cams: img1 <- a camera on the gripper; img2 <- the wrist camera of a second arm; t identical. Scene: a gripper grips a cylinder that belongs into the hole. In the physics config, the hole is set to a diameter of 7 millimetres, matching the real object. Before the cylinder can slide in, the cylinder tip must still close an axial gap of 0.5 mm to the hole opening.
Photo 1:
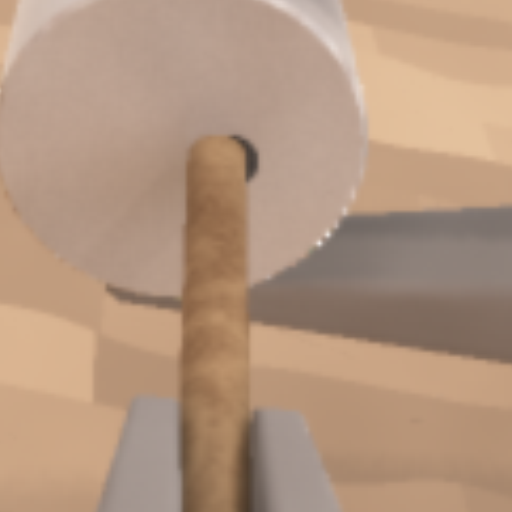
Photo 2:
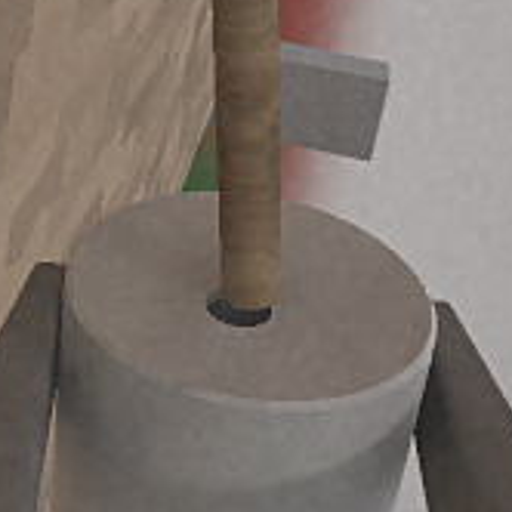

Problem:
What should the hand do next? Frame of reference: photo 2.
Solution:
Tilt the cylinder's back end 8° right, pivoting on its tip. Shift the cylinder 1.2 mm left and 1.3 mm closer to the camera. Then guide it straight in.
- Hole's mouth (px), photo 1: (226, 162)
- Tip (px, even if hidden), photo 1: (216, 154)
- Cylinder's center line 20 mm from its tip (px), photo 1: (215, 286)
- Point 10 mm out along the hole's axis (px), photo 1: (229, 213)
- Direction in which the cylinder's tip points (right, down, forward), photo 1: [0.10, -0.60, 0.79]
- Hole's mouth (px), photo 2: (238, 306)
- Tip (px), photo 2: (251, 297)
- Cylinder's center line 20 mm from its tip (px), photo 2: (247, 125)
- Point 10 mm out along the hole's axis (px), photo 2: (250, 224)
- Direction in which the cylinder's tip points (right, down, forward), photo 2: [0.06, 0.93, 0.37]
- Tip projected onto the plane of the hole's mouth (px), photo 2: (250, 301)
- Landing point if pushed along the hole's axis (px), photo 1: (216, 151)
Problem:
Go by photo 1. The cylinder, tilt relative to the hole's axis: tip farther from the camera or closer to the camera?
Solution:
Closer
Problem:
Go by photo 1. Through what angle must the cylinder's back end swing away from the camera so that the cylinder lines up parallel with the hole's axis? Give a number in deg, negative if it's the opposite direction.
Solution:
-8
